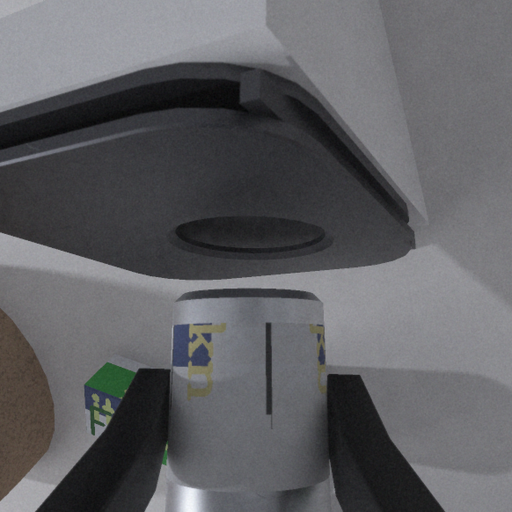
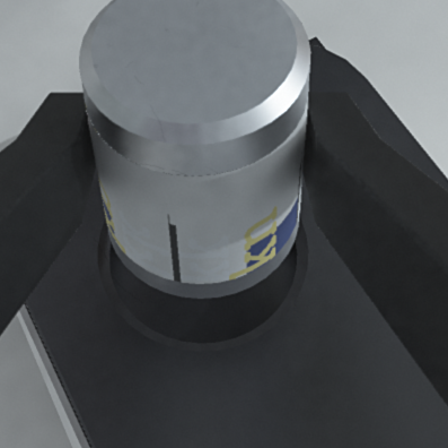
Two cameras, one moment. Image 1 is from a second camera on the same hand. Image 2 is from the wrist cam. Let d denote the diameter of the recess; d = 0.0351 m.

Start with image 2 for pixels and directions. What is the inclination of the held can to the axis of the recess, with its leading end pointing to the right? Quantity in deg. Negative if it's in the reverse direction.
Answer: 1
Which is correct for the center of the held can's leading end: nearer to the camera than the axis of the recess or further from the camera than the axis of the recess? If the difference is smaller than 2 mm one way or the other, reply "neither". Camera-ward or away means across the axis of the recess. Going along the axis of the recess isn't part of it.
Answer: neither
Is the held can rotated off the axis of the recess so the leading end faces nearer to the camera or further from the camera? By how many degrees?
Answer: 4° nearer
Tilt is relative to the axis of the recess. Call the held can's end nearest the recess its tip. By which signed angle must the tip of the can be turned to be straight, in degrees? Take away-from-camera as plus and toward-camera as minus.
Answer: +4°
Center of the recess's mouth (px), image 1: (250, 240)
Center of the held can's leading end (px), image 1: (248, 295)
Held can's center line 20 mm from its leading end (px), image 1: (248, 389)
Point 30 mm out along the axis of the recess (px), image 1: (247, 376)
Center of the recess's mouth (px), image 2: (202, 248)
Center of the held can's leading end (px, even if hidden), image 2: (203, 217)
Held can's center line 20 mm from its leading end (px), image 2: (199, 148)
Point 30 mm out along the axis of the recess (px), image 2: (201, 162)
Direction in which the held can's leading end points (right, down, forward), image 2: [0.03, 0.68, 0.73]
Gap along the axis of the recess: 12.7 mm
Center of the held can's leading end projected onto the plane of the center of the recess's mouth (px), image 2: (203, 251)
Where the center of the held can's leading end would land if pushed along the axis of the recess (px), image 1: (249, 240)
